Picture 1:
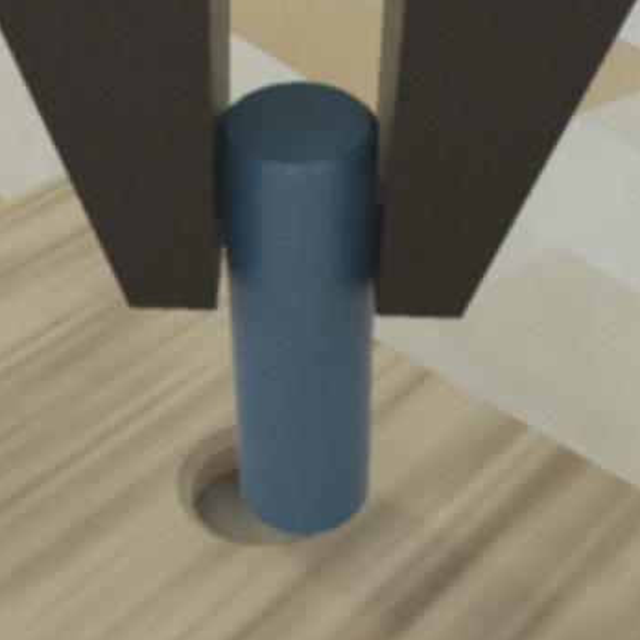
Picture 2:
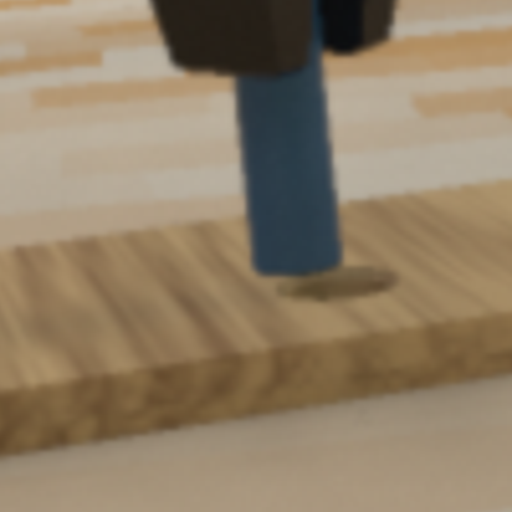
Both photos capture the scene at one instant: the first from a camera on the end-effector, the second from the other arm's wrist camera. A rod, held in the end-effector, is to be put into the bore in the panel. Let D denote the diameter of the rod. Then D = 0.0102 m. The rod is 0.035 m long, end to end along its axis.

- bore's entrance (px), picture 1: [262, 481]
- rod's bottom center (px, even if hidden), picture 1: [305, 487]
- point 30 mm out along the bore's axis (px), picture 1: [268, 177]
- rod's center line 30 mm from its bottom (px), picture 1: [299, 188]
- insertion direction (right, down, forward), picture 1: [-0.04, 0.80, 0.60]
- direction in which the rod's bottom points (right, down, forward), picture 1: [0.00, 0.77, 0.64]
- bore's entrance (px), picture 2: [337, 283]
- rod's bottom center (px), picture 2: [298, 268]
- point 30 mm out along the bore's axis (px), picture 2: [316, 17]
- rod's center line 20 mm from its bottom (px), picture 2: [279, 89]
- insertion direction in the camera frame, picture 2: [0.08, 0.99, 0.13]
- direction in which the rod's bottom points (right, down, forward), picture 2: [0.10, 0.99, 0.06]
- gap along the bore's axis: 2 mm
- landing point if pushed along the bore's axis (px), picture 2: [299, 289]
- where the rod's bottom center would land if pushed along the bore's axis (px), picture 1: [304, 507]
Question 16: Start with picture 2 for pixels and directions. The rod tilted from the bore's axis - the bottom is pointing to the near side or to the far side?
near side
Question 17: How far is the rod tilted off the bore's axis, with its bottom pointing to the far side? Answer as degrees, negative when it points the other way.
-4.0
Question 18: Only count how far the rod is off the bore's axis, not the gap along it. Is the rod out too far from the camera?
No
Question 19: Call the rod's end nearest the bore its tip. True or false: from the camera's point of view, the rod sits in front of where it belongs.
True
